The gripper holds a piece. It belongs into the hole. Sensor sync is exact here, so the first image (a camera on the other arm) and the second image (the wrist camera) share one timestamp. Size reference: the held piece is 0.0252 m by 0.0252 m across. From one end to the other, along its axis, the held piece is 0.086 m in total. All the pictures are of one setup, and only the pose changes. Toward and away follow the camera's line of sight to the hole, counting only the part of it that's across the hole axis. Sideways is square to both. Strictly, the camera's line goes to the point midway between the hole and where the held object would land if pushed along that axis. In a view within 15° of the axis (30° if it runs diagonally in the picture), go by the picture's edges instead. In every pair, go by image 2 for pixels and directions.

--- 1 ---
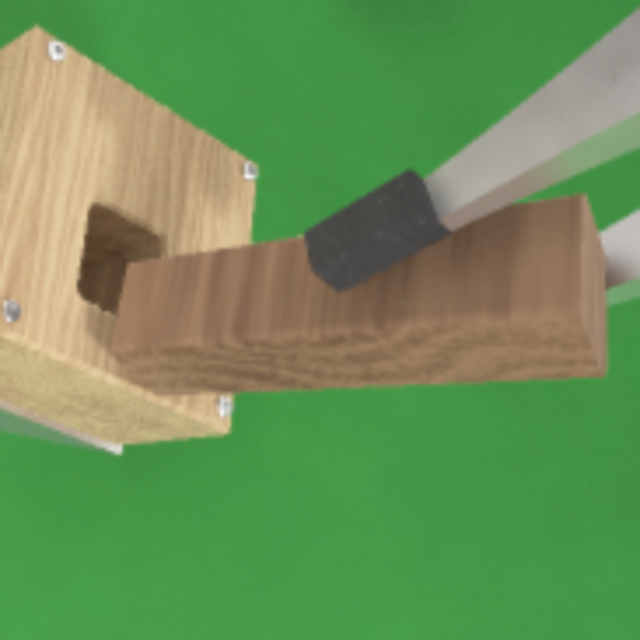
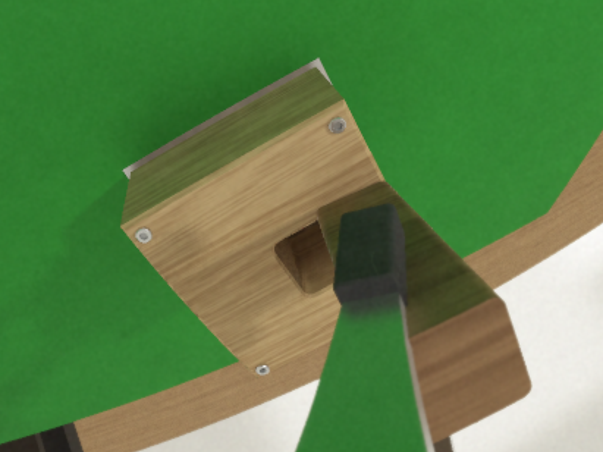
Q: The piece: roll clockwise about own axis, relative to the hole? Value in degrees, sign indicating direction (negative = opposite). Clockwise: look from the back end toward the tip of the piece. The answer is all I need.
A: 6
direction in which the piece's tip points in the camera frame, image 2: [-0.23, -0.13, 0.97]

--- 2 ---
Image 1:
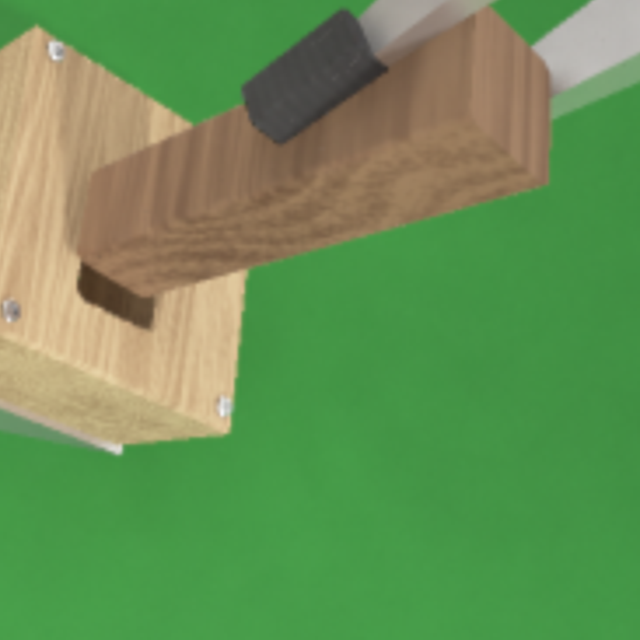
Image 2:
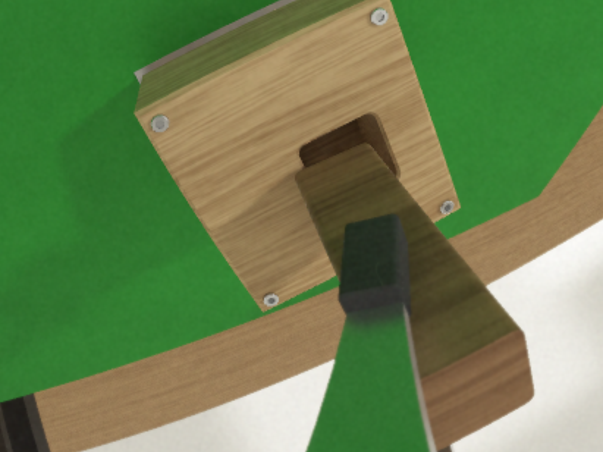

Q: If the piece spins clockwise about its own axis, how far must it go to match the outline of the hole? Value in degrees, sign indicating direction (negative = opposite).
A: -3
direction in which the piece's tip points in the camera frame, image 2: [-0.33, -0.34, 0.88]

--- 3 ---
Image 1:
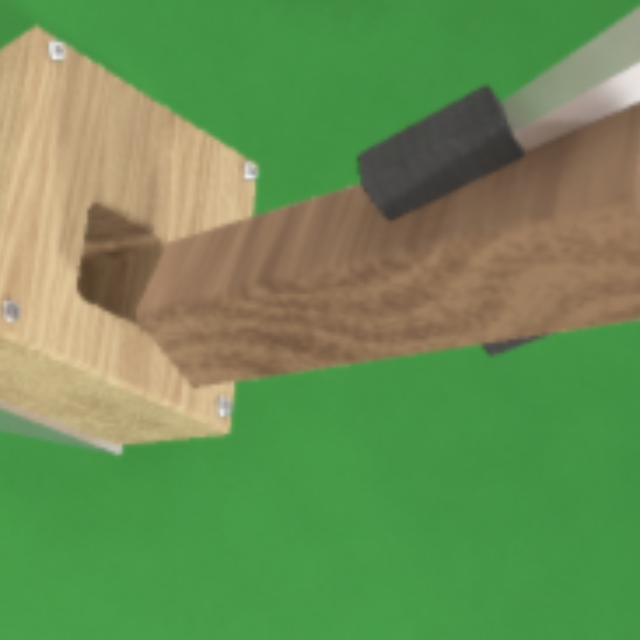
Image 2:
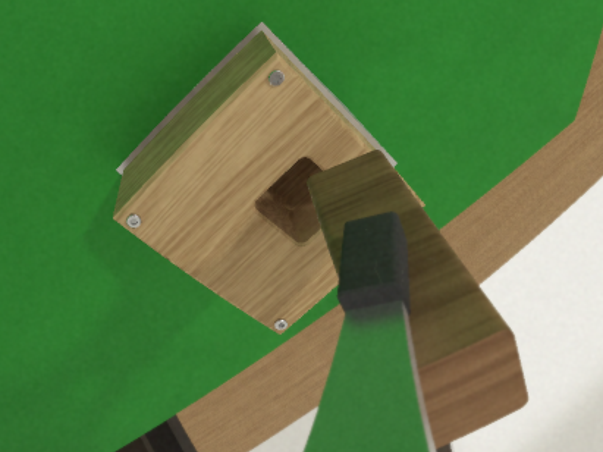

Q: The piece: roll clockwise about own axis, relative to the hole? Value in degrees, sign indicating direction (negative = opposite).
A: 22
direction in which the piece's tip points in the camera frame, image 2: [-0.27, -0.31, 0.91]

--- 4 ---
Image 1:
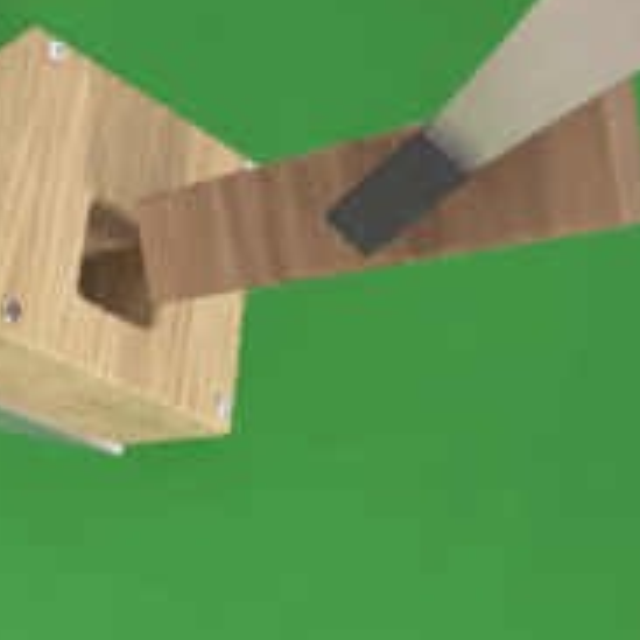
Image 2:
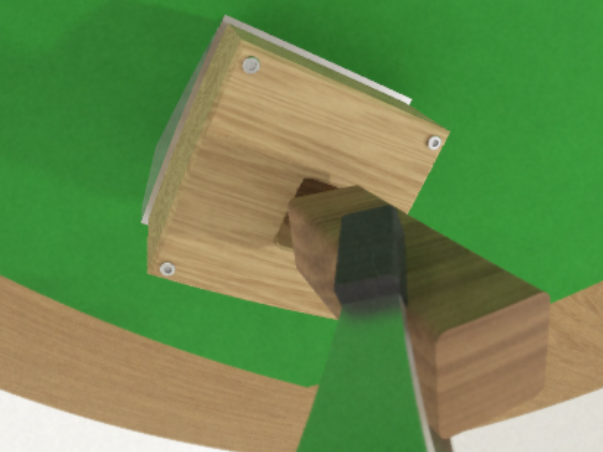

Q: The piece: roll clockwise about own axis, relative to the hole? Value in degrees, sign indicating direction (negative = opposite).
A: -29
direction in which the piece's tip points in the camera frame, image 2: [-0.44, -0.13, 0.89]
